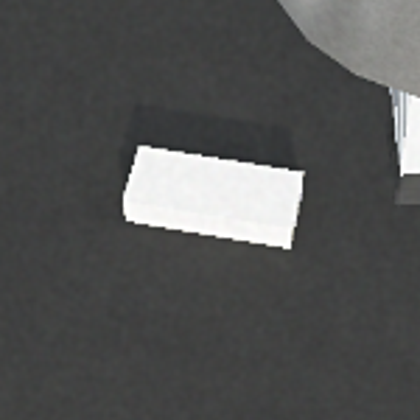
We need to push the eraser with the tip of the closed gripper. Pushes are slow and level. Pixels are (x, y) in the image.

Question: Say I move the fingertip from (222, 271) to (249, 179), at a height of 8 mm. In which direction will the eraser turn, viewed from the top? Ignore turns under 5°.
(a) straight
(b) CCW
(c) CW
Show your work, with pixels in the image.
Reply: In the image, it goes mostly up.
The center of mass is at (214, 196).
The push's line passes right of the center of mass.
Pushing up, right of the center of mass, turns it counterclockwise.
Answer: b
